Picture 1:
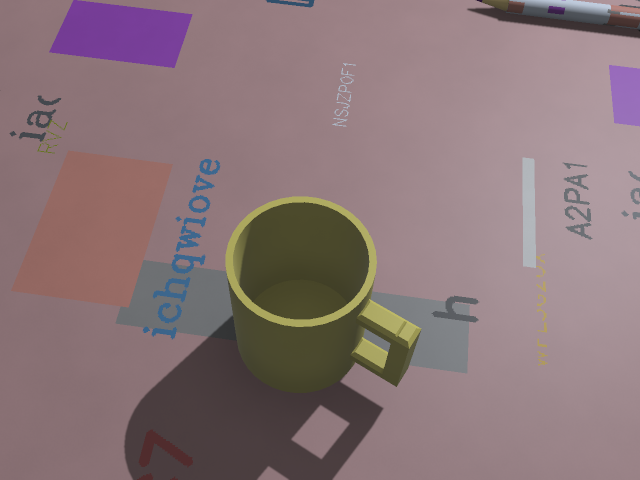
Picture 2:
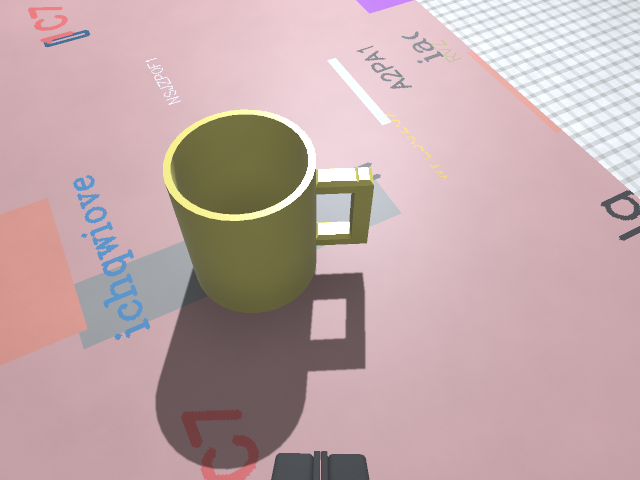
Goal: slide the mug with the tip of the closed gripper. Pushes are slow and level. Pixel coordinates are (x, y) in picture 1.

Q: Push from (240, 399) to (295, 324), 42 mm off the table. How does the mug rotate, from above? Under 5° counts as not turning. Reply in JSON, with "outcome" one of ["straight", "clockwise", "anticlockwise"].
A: {"outcome": "straight"}
